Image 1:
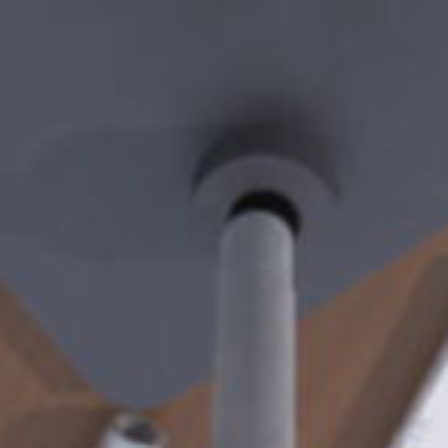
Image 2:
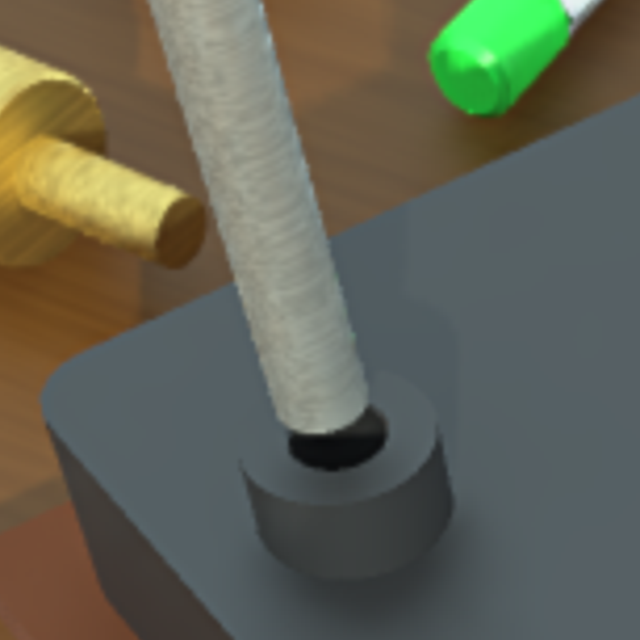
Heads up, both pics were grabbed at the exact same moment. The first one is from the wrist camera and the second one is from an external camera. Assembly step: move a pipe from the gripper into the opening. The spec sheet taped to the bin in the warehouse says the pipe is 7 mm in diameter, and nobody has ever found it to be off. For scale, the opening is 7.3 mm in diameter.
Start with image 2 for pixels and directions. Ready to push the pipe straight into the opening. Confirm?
Not yet. Swing the pipe's rear end 2 deg right, pivoting on its tip. Move the pipe 0.5 mm right and 0.7 mm towards the camera. Then slide it straight in.
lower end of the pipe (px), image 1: [256, 243]
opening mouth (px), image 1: [263, 223]
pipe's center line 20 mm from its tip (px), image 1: [254, 352]
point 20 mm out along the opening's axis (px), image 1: [256, 323]
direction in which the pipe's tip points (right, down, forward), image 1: [0.00, -0.35, 0.94]
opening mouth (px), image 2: [337, 434]
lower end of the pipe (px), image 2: [322, 400]
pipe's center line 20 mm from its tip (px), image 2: [259, 185]
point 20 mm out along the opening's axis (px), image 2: [286, 219]
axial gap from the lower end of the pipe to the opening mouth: 2.9 mm
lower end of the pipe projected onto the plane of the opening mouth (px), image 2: [329, 429]
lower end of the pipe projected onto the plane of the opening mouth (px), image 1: [257, 229]

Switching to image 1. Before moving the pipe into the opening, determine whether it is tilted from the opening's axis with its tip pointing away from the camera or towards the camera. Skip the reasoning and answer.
towards

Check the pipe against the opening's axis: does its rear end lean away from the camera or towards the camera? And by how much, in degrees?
2 deg away

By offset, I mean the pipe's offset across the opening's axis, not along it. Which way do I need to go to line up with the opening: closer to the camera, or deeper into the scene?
Closer to the camera.

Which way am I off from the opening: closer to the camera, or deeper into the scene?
Deeper into the scene.
